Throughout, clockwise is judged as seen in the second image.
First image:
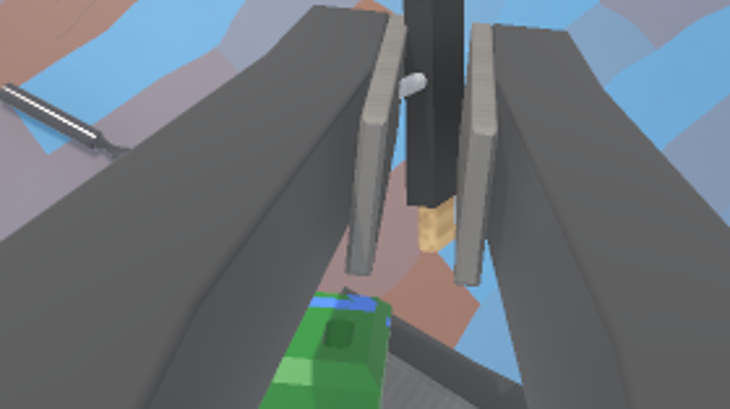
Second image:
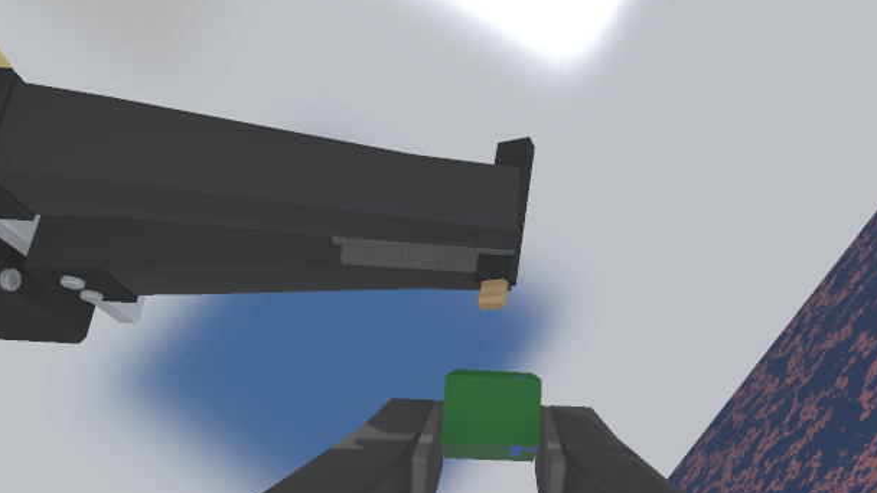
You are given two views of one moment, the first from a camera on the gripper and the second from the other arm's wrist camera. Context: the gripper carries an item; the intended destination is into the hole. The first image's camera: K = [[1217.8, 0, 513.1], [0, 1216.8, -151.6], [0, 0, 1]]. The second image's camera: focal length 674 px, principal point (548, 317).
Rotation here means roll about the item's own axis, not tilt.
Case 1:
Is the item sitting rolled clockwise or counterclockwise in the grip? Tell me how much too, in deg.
counterclockwise, 26°
